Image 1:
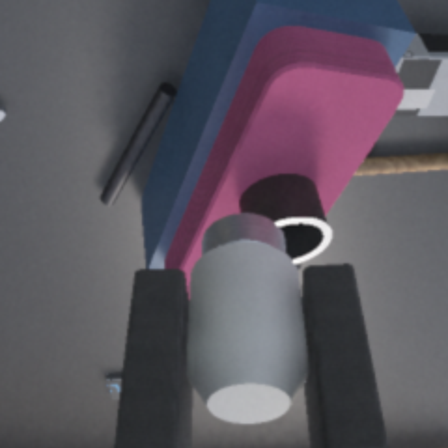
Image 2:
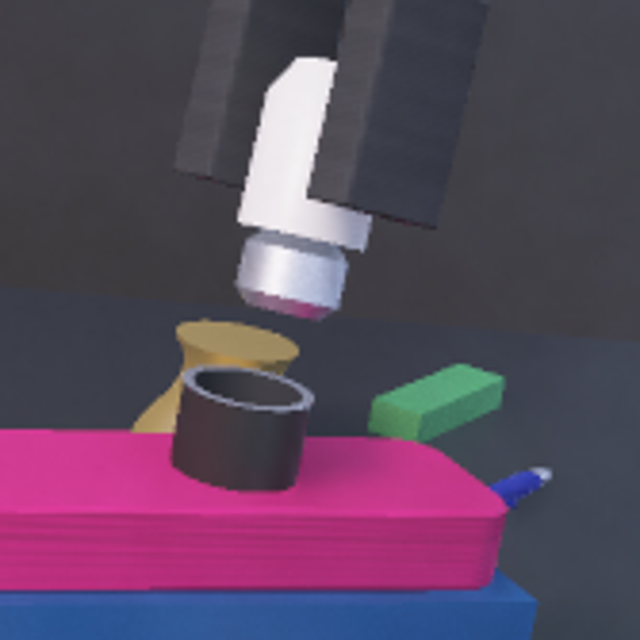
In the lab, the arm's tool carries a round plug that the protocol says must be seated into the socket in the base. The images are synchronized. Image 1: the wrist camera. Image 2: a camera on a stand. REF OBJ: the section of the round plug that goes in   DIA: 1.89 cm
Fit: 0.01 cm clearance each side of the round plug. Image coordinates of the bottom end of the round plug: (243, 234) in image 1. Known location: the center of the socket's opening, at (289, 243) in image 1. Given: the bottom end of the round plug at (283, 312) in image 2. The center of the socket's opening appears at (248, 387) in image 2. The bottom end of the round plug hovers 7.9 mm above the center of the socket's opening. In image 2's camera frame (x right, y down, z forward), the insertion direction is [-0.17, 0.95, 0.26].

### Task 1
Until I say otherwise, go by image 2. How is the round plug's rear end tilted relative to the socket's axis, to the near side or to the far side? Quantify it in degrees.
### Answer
Far side, 14 degrees
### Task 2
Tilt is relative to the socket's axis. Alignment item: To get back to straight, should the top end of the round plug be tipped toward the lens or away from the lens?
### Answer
The top end should be tipped 14° toward the lens.
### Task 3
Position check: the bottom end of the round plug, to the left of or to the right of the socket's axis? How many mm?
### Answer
Right, 3.6 mm
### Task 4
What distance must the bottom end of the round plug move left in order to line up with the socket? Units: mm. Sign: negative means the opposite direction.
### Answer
3.6
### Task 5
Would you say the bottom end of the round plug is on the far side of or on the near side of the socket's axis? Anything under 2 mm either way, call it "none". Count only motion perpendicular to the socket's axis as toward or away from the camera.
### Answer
Far side
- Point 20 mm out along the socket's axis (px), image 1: (305, 308)
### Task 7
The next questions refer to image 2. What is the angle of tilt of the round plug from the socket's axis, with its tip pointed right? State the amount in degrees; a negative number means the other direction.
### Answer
-2
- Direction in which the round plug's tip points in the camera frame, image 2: [-0.23, 0.97, 0.02]
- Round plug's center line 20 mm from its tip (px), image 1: (245, 300)
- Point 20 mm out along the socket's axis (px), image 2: (268, 277)
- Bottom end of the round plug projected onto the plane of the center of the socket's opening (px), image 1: (237, 206)
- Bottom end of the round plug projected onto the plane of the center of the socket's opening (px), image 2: (275, 354)
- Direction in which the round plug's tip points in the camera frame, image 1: [-0.06, -0.52, 0.85]
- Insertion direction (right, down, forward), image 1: [-0.19, -0.68, 0.71]
